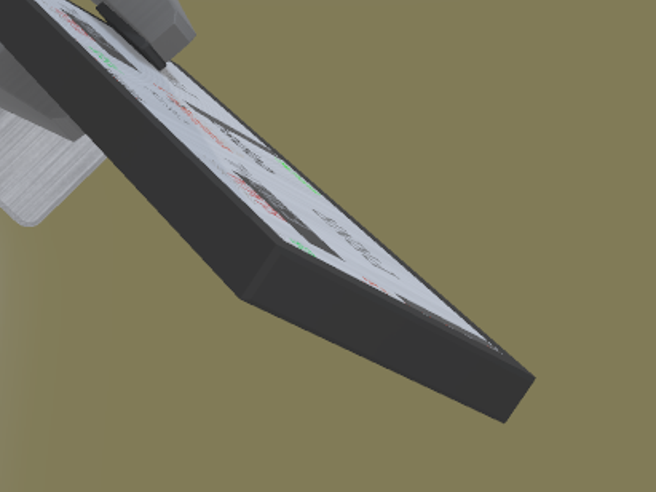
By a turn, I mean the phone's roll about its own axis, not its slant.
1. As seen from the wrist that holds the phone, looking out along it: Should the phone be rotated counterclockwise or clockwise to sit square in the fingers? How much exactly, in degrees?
17 deg counterclockwise
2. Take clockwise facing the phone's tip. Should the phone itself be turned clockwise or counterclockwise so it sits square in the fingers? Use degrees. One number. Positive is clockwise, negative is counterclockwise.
17
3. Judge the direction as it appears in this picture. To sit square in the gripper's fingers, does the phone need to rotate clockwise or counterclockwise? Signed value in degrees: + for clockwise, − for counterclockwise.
17
